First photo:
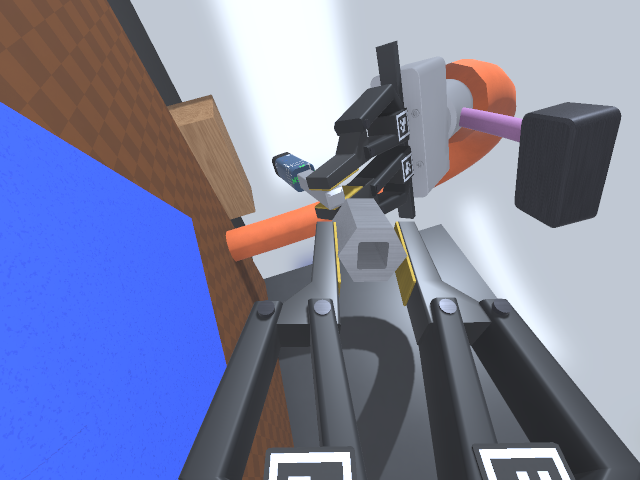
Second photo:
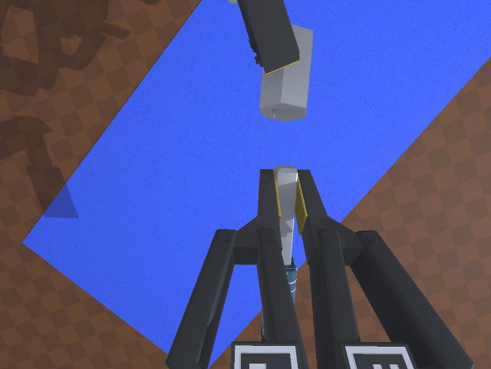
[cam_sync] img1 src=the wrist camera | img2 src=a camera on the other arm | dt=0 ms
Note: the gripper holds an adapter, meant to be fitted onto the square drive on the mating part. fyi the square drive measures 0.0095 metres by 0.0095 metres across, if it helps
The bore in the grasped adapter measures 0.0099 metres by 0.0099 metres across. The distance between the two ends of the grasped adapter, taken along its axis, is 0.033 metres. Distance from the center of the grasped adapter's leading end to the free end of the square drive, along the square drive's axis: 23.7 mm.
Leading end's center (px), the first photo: (358, 220)
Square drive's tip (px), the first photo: (337, 199)
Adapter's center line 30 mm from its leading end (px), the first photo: (371, 252)
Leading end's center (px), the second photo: (283, 113)
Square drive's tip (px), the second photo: (286, 166)
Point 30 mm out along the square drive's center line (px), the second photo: (290, 97)
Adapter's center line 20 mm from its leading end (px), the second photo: (287, 69)
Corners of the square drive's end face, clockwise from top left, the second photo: (276, 165), (292, 165), (296, 168), (278, 168)
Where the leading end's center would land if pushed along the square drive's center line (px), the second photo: (280, 166)
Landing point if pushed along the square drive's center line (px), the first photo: (335, 204)
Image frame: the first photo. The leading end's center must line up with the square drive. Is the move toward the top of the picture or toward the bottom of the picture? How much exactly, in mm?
Up, 3 mm
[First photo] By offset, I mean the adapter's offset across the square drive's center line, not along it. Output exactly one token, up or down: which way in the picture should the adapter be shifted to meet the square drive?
up
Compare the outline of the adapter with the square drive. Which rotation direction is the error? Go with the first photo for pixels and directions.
Clockwise
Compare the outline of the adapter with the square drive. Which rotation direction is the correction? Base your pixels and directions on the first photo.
Counterclockwise
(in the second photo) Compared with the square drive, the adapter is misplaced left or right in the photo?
Left
